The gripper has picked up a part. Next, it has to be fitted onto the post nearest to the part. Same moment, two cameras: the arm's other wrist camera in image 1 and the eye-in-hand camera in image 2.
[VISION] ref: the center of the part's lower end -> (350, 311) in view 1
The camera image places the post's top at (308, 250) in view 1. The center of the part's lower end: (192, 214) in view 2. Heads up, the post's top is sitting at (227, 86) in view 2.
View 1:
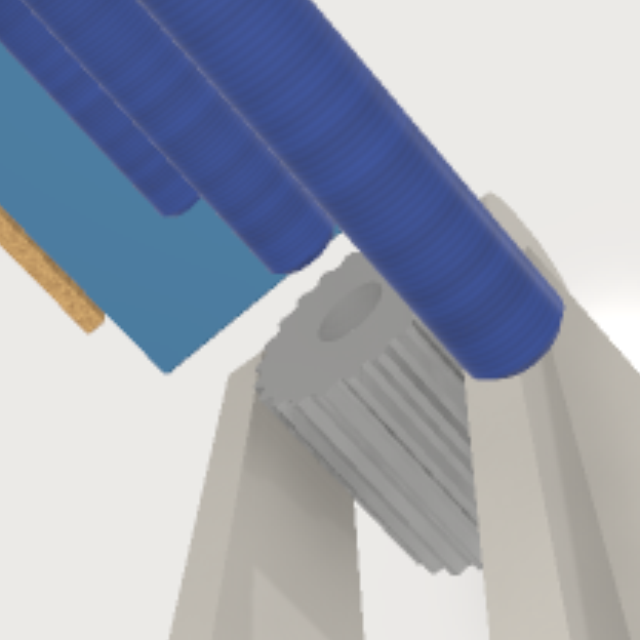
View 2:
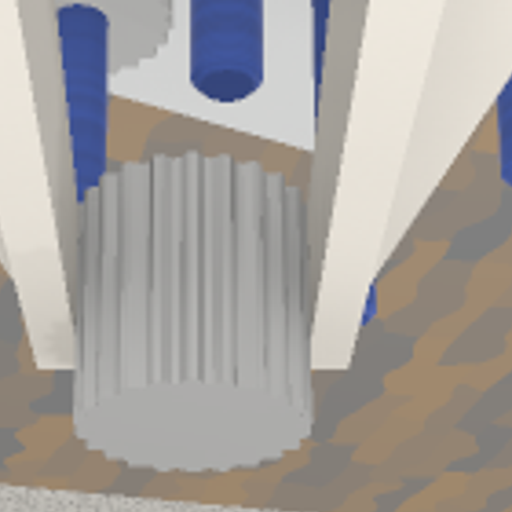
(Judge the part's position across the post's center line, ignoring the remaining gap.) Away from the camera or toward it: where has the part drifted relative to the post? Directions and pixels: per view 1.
Away from it
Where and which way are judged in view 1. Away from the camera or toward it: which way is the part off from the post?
away
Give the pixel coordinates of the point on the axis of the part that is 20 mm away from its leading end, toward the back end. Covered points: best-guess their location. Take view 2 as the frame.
(192, 402)
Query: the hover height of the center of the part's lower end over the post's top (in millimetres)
10 mm
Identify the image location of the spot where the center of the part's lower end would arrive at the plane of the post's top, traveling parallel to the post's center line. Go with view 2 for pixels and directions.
(192, 127)
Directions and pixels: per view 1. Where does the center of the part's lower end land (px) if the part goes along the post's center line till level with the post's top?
(280, 235)
